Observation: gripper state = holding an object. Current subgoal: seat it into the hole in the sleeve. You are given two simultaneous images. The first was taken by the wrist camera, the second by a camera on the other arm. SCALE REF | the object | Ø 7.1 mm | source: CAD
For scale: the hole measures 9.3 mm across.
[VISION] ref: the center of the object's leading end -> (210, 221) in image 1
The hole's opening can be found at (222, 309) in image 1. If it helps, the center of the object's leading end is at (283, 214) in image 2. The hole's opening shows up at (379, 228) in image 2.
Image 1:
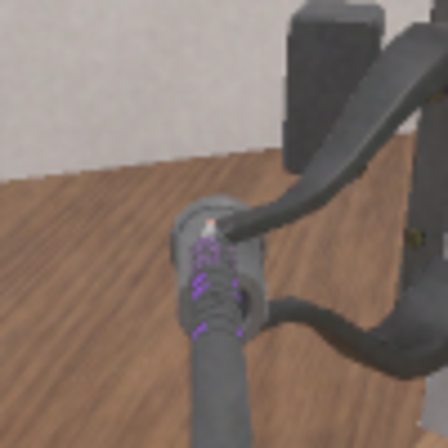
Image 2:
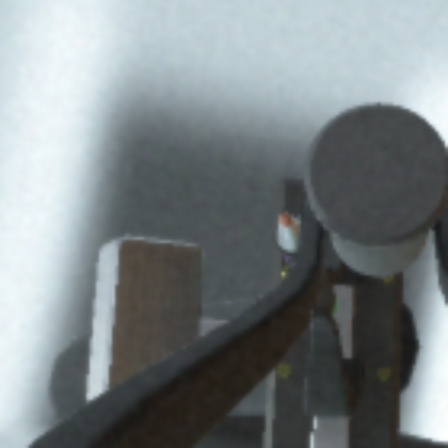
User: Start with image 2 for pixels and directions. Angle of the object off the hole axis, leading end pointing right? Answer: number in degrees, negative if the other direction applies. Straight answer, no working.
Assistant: 0

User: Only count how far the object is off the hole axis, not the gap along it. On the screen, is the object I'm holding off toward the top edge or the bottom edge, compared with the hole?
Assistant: top

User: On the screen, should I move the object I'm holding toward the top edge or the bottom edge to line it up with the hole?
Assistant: bottom

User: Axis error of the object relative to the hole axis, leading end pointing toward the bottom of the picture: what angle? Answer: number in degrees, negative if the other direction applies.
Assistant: 0

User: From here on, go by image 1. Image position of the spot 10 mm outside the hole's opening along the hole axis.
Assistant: (223, 333)

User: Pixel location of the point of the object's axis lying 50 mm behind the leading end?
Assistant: (217, 350)

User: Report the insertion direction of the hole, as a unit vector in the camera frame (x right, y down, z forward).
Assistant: [-0.01, -0.55, 0.84]

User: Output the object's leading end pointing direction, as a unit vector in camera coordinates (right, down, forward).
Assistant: [-0.01, -0.55, 0.84]

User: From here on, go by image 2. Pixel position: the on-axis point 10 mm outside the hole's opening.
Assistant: (379, 240)

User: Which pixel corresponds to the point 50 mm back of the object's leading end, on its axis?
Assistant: (308, 268)

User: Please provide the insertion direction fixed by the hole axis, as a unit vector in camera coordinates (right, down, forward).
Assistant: [-0.01, -0.22, -0.97]

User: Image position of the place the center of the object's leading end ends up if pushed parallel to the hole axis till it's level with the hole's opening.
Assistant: (283, 214)

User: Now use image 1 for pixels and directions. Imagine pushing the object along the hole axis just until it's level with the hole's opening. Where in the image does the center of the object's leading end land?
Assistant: (210, 220)

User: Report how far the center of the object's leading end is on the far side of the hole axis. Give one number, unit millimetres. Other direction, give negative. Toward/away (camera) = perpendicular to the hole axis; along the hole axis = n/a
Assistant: -16

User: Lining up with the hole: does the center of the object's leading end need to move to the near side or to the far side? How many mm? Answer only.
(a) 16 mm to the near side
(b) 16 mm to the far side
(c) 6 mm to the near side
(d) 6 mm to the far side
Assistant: b

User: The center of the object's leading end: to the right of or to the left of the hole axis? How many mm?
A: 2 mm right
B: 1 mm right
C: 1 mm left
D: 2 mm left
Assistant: C

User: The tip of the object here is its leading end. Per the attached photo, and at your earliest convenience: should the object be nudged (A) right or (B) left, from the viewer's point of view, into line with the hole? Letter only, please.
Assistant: A
